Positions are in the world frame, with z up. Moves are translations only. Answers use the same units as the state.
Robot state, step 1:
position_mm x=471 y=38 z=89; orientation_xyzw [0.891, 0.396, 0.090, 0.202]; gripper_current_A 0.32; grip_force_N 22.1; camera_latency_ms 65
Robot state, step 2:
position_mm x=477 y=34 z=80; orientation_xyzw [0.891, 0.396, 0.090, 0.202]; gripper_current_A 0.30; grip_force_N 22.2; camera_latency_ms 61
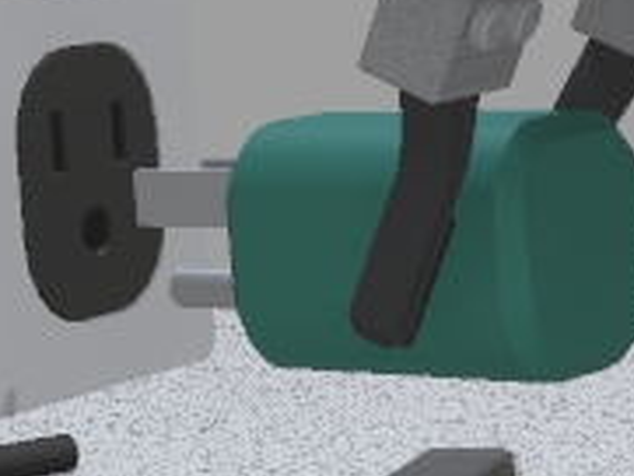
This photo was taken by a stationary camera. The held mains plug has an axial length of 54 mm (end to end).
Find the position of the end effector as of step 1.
x=471 y=38 z=89
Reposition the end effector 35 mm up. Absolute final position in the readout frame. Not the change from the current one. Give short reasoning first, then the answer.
Now at x=477 y=34 z=80
Move by x=0 y=0 z=35
x: 477 + 0 = 477
y: 34 + 0 = 34
z: 80 + 35 = 115
Answer: x=477 y=34 z=115
